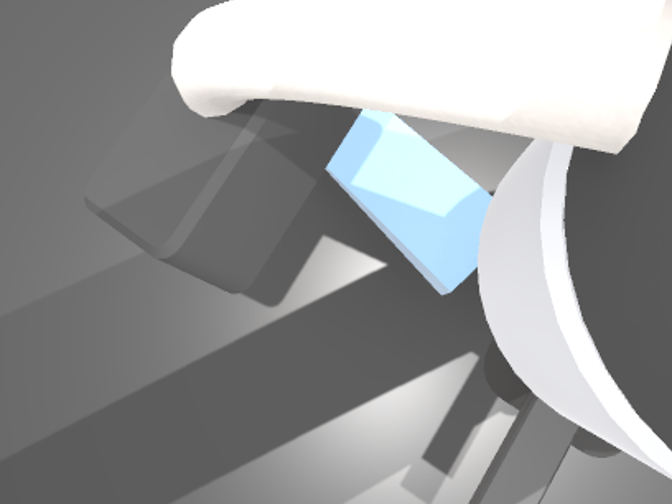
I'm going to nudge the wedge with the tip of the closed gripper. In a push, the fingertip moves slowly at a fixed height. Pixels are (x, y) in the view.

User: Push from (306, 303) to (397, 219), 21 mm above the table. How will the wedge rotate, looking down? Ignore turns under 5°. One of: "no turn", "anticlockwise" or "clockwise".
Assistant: no turn
